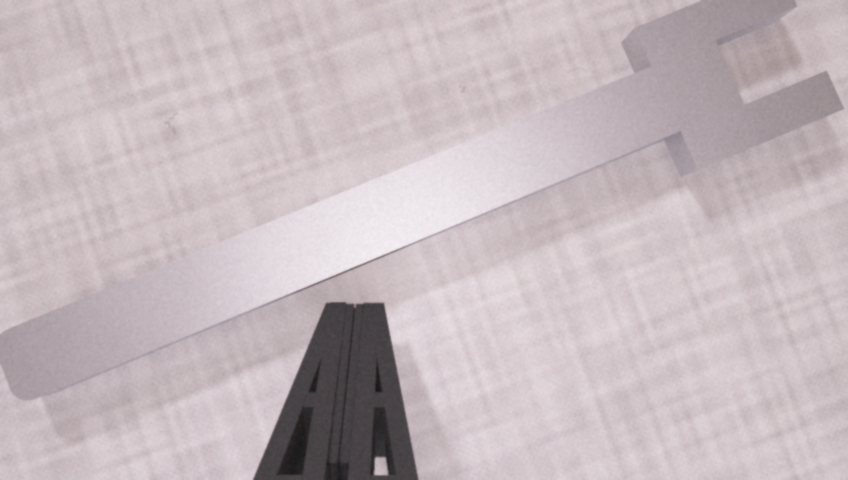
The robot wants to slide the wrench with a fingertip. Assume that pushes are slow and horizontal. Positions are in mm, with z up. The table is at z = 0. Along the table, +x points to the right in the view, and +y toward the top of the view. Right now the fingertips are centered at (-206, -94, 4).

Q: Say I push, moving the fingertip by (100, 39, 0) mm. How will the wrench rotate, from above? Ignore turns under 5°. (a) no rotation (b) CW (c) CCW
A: a
